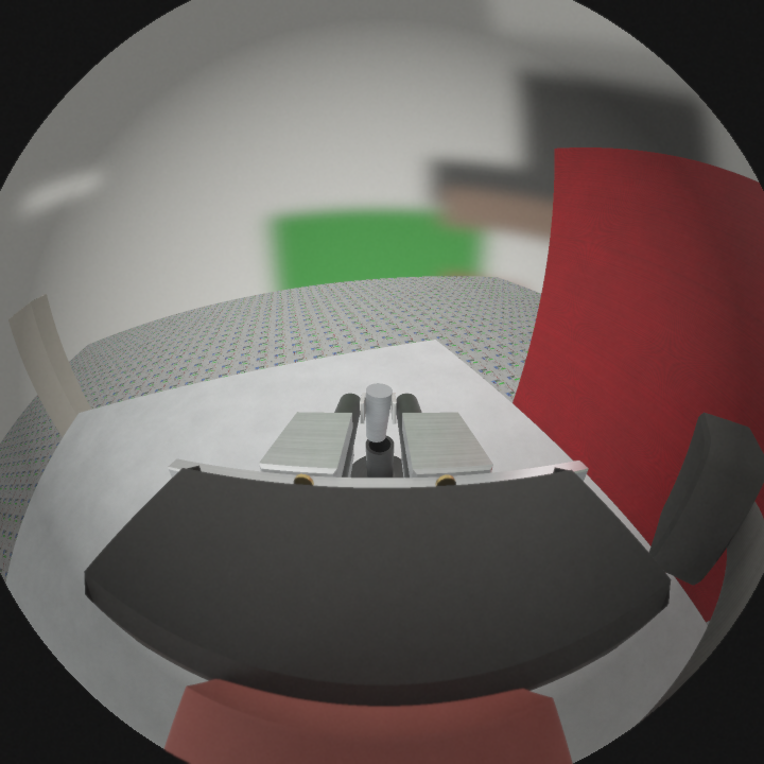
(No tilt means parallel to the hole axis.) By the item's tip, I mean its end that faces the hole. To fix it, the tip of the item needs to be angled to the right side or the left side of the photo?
It needs to be angled to the right side.
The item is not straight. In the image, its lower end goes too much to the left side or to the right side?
left
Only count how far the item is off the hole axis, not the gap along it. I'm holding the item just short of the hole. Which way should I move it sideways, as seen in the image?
Right.
